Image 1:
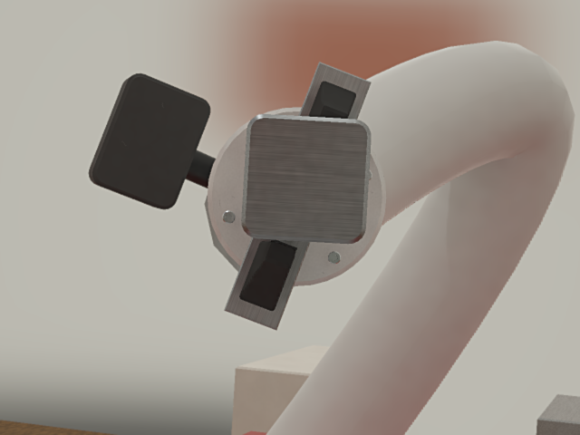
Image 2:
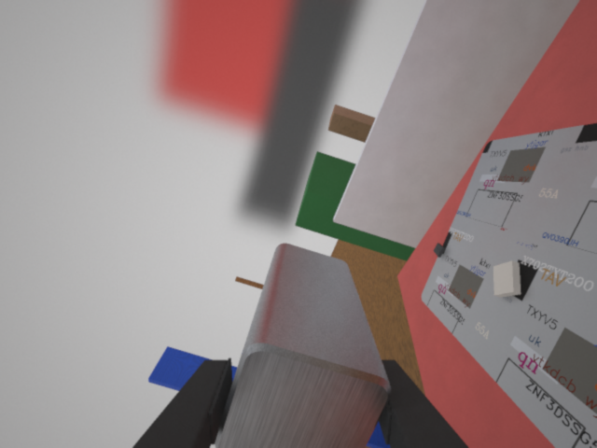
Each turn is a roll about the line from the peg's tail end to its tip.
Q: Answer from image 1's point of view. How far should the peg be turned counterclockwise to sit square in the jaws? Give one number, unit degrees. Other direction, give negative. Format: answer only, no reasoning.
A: -18
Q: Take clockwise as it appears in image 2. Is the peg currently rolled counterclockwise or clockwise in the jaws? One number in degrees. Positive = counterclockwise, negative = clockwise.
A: -18
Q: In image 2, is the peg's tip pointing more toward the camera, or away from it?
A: Away
